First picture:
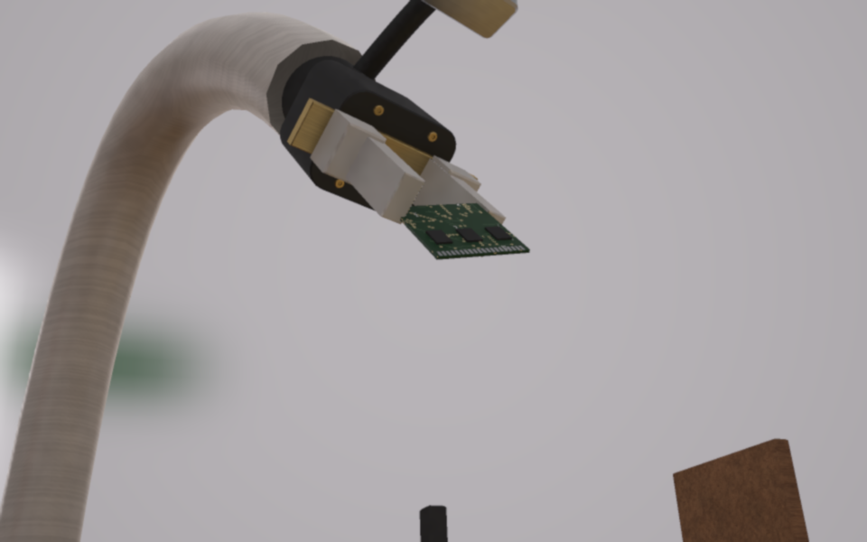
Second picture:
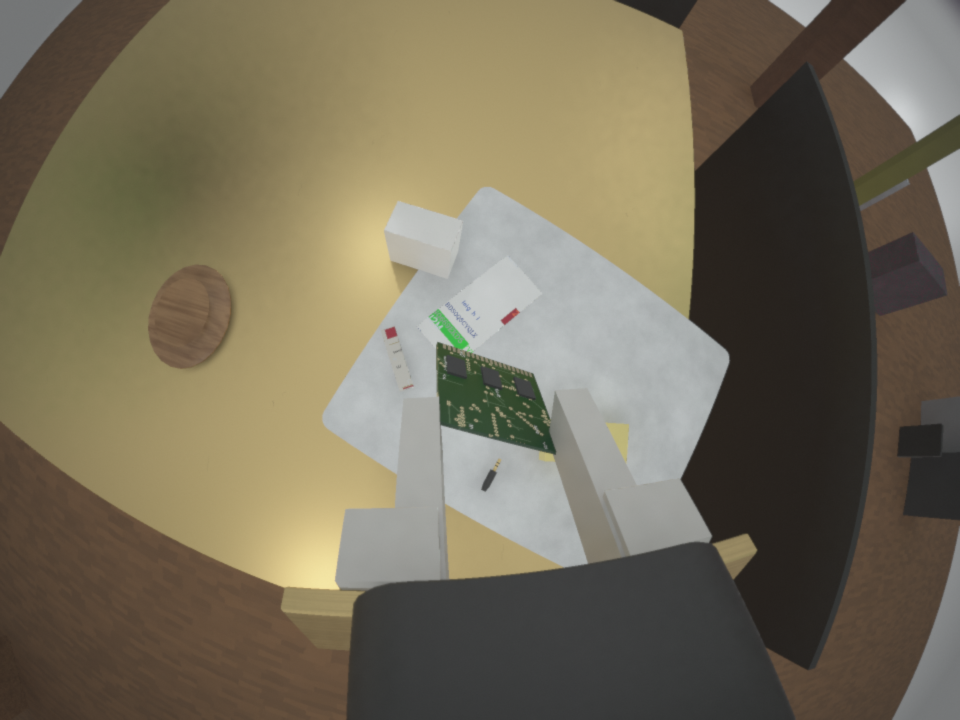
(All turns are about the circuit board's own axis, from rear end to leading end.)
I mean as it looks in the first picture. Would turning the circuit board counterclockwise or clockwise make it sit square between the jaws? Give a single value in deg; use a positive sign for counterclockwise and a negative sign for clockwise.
-23.6

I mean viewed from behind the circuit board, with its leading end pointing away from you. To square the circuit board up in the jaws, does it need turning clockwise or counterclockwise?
Counterclockwise

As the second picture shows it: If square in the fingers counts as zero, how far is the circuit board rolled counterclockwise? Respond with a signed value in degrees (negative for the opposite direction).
-23.6

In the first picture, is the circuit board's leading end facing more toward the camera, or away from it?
Toward
